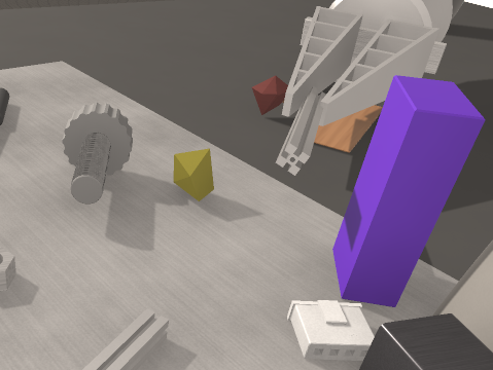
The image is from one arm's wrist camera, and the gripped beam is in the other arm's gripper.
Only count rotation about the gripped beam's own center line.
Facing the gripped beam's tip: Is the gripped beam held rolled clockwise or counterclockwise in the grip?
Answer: clockwise
